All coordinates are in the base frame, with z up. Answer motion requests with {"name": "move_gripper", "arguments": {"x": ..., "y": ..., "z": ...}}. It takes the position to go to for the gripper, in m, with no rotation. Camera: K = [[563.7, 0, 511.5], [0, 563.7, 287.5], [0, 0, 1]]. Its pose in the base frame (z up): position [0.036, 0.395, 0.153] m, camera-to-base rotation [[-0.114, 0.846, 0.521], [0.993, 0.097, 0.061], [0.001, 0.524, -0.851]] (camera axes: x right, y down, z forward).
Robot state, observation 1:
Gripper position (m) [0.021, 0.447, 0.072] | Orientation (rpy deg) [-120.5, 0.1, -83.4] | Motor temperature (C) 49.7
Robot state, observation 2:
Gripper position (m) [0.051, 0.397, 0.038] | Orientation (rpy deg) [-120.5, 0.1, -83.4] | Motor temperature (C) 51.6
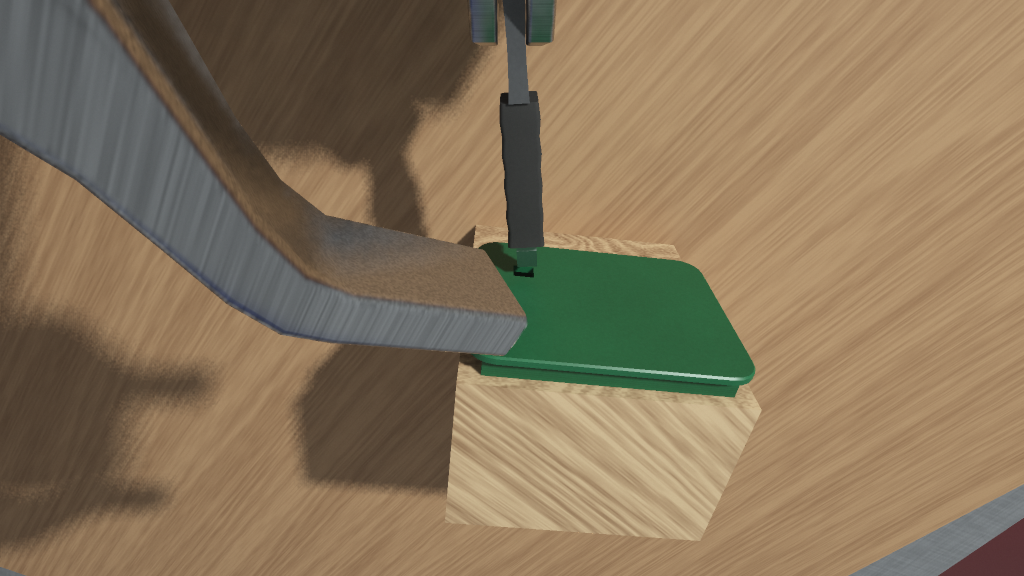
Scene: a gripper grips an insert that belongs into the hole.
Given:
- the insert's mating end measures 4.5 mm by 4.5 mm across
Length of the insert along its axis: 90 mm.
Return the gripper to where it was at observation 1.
{"name": "move_gripper", "arguments": {"x": 0.021, "y": 0.447, "z": 0.072}}
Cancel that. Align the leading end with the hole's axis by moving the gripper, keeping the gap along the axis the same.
{"name": "move_gripper", "arguments": {"x": 0.051, "y": 0.397, "z": 0.036}}
